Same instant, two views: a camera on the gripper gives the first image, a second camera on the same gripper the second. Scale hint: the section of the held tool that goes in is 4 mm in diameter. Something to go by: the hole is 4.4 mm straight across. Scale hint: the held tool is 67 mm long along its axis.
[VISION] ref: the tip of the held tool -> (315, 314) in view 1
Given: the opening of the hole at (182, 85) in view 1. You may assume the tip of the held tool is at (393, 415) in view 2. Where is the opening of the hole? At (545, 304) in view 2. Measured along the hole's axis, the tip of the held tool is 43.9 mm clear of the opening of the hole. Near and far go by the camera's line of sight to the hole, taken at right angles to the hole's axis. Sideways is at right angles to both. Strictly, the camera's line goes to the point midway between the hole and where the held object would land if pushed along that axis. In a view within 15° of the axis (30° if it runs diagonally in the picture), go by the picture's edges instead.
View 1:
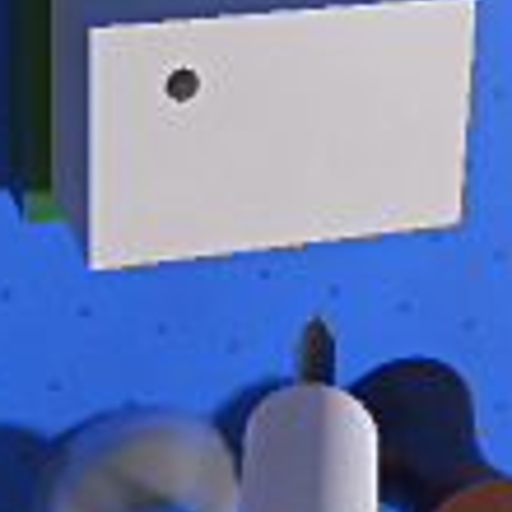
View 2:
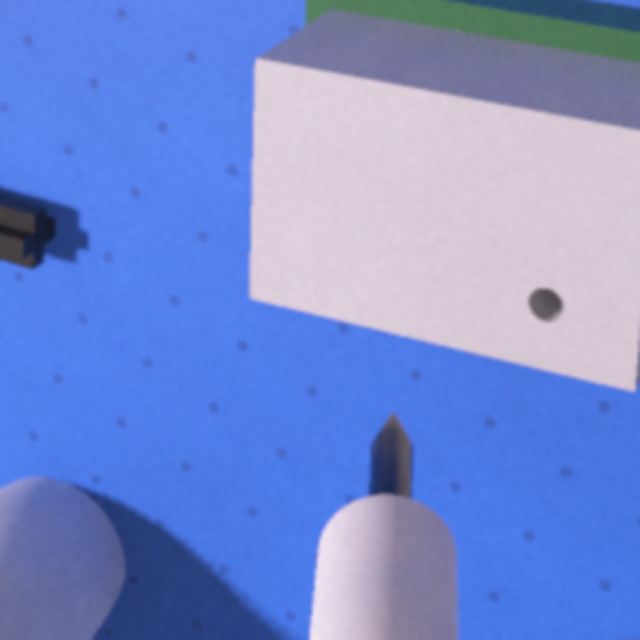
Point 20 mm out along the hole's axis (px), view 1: (232, 152)
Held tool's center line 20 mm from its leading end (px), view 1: (311, 423)
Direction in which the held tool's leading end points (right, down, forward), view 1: [0.05, -0.30, 0.95]
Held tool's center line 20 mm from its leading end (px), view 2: (388, 535)
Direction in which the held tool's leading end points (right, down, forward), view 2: [0.05, -0.30, 0.95]
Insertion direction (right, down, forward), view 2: [0.42, -0.26, 0.87]
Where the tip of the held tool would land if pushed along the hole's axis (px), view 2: (539, 244)
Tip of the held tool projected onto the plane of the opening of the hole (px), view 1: (191, 139)

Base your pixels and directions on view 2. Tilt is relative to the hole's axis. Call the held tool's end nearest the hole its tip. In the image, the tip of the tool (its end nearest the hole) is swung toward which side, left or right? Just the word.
left

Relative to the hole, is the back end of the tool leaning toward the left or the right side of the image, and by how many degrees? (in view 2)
Toward the right side, 19 degrees

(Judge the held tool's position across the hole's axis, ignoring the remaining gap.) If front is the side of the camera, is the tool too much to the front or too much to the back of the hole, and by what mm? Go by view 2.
Too much to the front, 6 mm.

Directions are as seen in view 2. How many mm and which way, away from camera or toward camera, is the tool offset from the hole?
6 mm toward the camera.
